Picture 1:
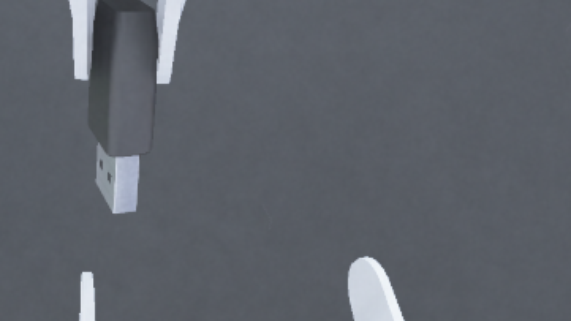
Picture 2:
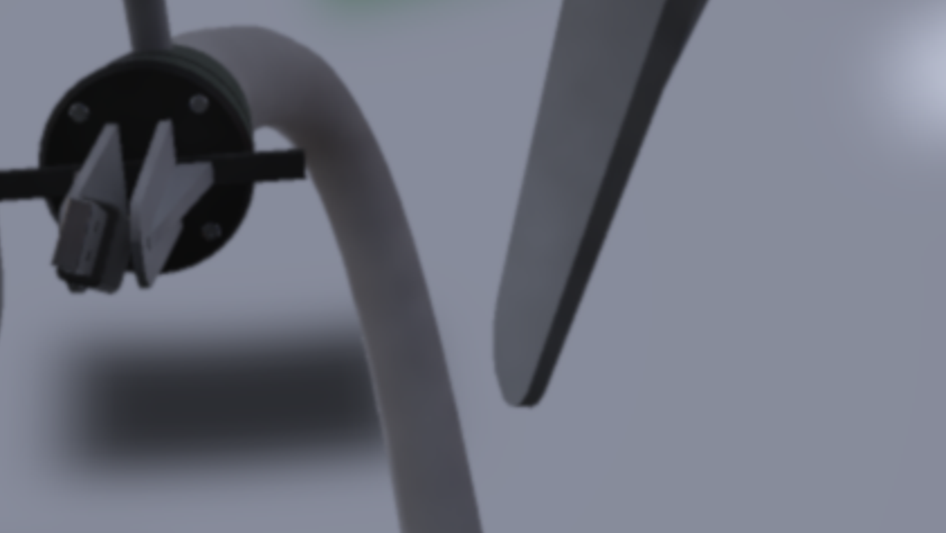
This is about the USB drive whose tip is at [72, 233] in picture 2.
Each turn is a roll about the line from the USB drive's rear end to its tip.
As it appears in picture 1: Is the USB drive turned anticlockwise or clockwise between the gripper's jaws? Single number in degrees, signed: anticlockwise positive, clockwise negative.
19
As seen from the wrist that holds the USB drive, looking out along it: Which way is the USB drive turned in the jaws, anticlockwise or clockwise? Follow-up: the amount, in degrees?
Anticlockwise, 19°
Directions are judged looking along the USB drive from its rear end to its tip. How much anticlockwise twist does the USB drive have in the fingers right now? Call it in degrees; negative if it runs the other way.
19
